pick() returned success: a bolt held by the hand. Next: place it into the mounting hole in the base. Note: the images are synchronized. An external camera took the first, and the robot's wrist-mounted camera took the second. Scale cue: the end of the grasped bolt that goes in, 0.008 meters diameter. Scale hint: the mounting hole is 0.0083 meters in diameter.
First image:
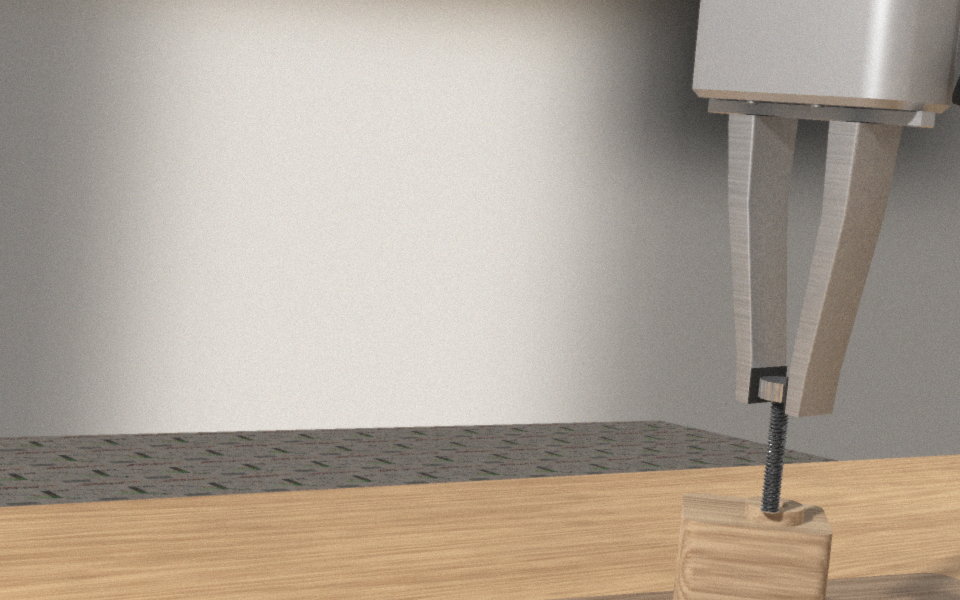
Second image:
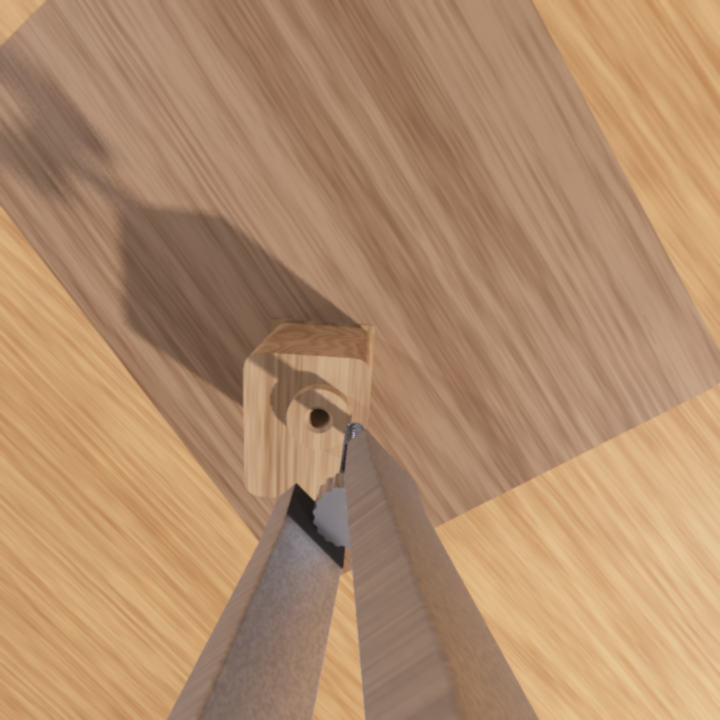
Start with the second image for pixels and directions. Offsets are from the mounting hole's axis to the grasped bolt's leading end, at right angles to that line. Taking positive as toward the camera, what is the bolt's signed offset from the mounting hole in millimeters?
-1.8 mm
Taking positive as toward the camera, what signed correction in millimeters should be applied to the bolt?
+1.8 mm
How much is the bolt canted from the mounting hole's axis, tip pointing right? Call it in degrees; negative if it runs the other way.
0
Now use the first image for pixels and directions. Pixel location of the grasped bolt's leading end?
(769, 511)
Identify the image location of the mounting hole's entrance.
(775, 503)
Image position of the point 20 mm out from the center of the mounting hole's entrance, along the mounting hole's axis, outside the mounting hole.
(779, 458)
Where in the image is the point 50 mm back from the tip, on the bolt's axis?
(781, 395)
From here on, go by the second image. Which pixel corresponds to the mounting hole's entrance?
(318, 420)
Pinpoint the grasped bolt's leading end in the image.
(355, 431)
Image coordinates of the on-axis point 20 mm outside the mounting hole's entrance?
(312, 442)
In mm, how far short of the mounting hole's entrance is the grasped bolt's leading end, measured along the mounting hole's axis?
0.2 mm
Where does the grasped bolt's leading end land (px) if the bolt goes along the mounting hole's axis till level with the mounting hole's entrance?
(355, 430)
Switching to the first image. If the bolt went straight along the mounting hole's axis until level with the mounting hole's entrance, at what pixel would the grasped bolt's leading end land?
(769, 511)
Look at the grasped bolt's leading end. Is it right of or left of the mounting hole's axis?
left
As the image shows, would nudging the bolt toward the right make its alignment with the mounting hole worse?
No
